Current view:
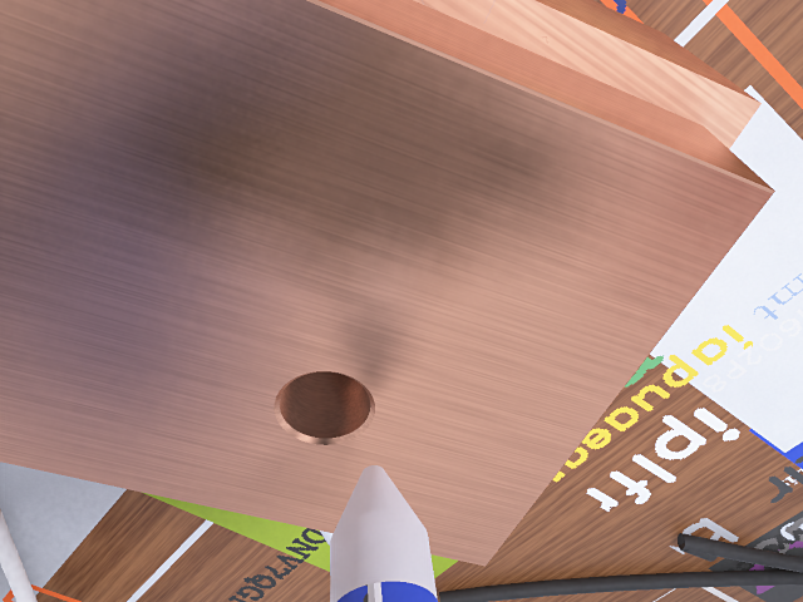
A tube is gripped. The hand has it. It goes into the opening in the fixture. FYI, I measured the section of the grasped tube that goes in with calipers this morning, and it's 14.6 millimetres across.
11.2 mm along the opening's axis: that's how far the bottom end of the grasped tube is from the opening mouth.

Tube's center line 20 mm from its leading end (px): (382, 584)
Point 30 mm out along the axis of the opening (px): (315, 561)
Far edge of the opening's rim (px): (325, 441)
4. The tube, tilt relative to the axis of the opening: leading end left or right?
Left
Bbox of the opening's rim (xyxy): [279, 374, 370, 441]
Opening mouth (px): (325, 409)
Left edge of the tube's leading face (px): (362, 473)
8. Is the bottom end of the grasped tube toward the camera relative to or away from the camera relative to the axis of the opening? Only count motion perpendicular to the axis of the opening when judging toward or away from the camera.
Away
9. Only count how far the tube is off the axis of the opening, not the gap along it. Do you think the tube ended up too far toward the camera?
No
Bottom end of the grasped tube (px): (373, 472)
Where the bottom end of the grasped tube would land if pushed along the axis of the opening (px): (372, 423)
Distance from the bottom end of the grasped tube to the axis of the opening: 9.0 mm
